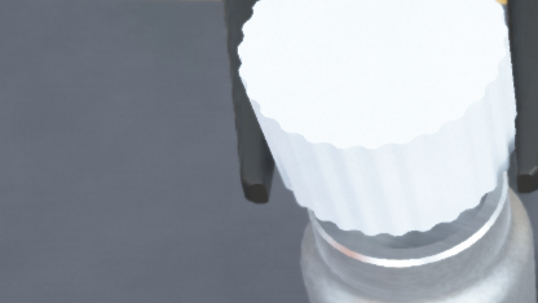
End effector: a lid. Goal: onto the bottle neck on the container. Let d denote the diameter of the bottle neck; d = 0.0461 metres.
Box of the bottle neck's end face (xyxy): [310, 112, 503, 260]
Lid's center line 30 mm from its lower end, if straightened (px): (380, 32)
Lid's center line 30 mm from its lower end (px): (374, 43)
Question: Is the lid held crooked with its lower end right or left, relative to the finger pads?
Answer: Right
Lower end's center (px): (397, 133)
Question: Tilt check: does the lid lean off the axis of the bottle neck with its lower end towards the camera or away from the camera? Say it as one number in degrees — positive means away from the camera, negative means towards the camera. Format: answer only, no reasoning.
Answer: +5.6
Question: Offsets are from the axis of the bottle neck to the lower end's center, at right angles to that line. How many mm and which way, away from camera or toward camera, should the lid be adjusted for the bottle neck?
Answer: 1.4 mm away from the camera.
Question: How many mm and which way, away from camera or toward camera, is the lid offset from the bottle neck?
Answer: 1.4 mm toward the camera.
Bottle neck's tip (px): (407, 182)
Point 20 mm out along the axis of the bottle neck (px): (397, 124)
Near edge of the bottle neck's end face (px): (420, 258)
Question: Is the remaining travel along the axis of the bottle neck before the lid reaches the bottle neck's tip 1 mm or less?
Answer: No
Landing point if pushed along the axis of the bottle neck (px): (406, 187)
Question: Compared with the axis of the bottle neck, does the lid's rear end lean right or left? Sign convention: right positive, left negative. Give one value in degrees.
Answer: -2.6
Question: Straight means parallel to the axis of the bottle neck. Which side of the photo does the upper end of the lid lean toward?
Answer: The left.
